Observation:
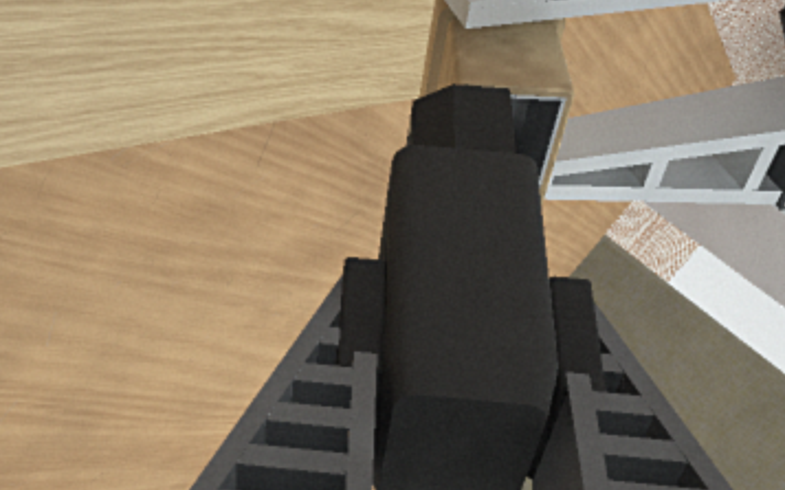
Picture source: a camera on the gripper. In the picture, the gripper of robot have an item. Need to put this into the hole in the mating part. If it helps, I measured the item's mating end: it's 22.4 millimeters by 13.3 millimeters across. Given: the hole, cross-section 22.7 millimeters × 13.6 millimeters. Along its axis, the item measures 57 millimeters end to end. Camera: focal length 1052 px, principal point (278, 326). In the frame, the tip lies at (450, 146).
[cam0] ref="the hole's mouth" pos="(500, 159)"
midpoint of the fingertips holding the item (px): (455, 315)
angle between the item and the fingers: 0 degrees
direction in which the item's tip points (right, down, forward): [0.10, -0.74, 0.67]
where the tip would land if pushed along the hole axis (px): (449, 135)
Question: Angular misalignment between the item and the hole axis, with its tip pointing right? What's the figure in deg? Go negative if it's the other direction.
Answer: 4
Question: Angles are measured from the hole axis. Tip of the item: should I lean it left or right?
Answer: Left.
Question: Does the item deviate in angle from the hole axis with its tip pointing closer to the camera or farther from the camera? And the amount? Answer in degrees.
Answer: 1 degree farther
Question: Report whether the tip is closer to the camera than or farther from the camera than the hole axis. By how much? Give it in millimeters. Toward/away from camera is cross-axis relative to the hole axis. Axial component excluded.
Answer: 6.2 mm closer
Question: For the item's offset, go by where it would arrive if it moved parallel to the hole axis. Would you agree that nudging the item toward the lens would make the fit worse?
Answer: Yes
